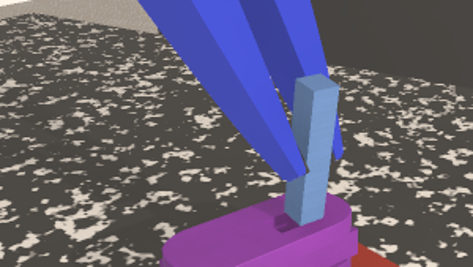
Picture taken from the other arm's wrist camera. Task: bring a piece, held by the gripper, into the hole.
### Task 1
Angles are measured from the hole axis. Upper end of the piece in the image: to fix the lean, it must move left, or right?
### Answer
left
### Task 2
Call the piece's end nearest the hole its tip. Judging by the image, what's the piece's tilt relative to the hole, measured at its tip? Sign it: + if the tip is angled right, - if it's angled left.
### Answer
-6°
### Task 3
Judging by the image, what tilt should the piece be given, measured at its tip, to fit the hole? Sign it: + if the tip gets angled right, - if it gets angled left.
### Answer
6°
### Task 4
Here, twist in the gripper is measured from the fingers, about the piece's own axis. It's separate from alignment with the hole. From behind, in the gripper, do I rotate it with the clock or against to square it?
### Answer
against
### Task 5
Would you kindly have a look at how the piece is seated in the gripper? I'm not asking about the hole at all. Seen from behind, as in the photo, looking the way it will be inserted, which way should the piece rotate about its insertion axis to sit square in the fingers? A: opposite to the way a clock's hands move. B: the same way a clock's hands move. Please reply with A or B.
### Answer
A
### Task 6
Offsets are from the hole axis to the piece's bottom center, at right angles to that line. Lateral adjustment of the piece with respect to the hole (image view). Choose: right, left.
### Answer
Left
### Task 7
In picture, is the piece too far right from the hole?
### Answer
Yes
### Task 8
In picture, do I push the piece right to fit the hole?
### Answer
No
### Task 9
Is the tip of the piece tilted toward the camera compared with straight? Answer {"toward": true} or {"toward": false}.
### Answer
{"toward": false}
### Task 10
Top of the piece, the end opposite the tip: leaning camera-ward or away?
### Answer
Camera-ward
